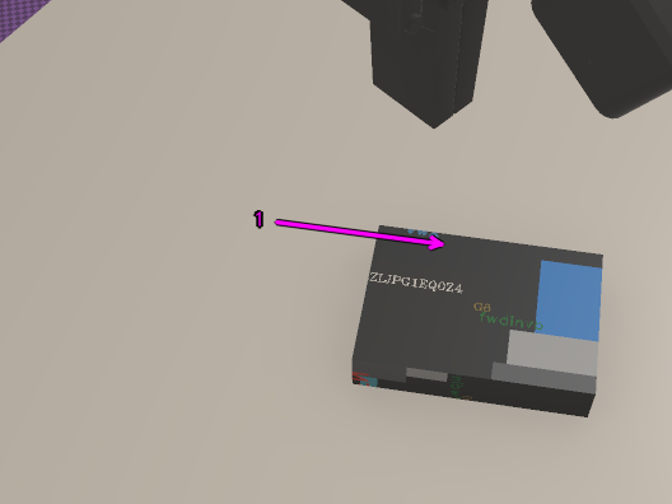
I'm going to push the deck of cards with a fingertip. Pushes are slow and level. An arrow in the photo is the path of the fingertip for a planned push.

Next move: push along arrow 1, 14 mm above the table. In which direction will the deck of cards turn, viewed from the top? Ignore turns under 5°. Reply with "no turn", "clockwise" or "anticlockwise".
clockwise
